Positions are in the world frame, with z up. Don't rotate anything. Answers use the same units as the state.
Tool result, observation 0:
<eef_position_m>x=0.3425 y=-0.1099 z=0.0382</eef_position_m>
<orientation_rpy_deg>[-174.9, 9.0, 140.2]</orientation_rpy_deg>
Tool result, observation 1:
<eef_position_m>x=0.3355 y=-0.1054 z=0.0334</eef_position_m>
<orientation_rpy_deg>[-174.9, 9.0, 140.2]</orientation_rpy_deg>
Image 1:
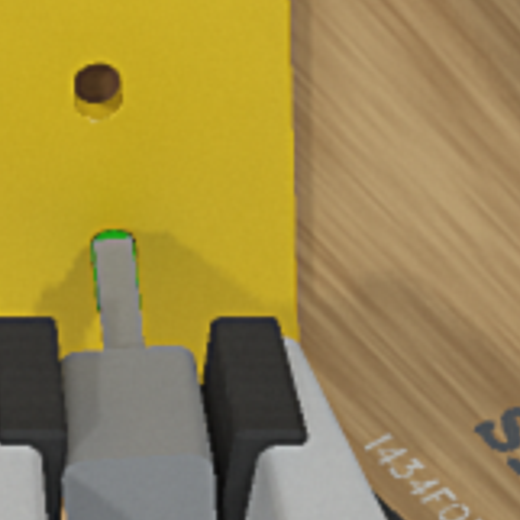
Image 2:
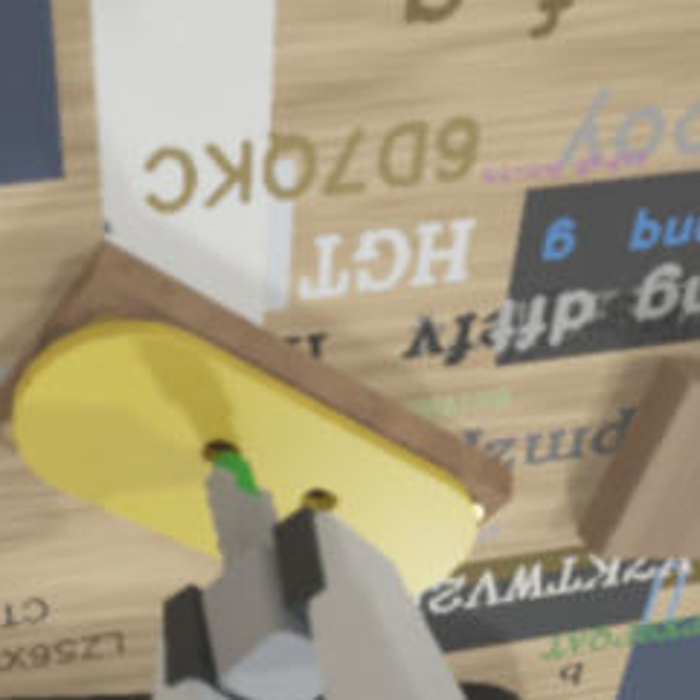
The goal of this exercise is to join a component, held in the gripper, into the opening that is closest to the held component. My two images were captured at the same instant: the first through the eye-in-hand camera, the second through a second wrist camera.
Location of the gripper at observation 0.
x=0.3425 y=-0.1099 z=0.0382

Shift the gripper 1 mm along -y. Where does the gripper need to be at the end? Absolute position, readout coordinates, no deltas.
x=0.3355 y=-0.1064 z=0.0334
